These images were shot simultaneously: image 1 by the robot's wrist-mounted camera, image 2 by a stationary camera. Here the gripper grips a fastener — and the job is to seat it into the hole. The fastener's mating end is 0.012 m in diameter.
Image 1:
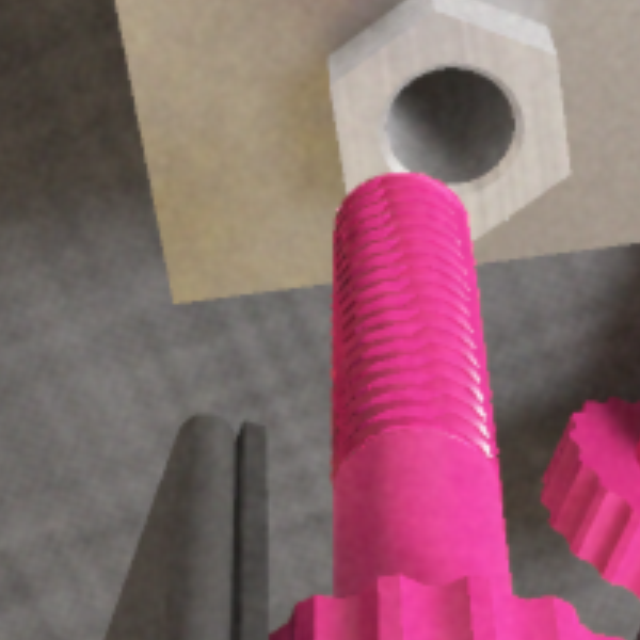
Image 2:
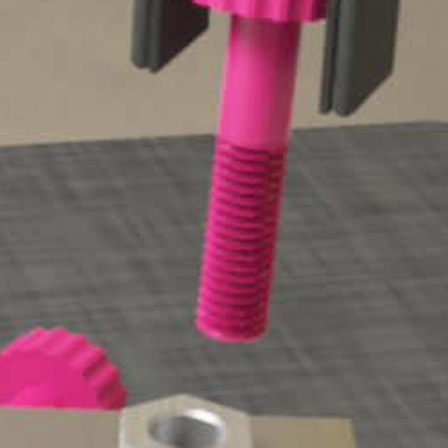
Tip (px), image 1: (400, 227)
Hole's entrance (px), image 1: (451, 130)
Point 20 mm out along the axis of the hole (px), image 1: (470, 229)
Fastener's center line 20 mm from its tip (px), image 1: (409, 372)
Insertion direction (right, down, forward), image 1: [0.01, -0.32, 0.95]
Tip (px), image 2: (230, 328)
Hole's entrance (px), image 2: (186, 429)
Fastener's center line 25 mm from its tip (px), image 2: (247, 186)
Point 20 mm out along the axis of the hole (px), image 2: (195, 324)
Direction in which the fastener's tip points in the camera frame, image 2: [-0.11, 0.91, 0.39]
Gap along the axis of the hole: 20 mm
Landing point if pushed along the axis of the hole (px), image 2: (221, 433)
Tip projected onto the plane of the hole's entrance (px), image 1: (389, 128)
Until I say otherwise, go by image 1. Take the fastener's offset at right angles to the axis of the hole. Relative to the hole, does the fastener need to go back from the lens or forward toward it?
Back from the lens, 1 mm.
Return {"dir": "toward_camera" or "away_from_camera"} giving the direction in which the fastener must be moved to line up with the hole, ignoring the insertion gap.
{"dir": "away_from_camera"}
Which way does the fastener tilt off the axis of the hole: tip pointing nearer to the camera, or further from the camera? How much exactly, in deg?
Nearer, 5 degrees
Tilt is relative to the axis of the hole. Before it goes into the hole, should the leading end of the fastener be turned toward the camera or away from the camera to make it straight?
away
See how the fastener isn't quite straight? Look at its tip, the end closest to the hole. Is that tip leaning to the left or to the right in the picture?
Right
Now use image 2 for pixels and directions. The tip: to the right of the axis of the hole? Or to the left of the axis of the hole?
Right
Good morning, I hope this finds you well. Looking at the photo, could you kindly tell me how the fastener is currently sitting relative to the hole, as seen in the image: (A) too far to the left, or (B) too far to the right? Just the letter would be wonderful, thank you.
B
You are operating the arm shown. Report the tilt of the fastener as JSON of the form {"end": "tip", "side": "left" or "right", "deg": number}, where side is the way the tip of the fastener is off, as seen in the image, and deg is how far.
{"end": "tip", "side": "left", "deg": 2}
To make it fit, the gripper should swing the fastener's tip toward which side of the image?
Right
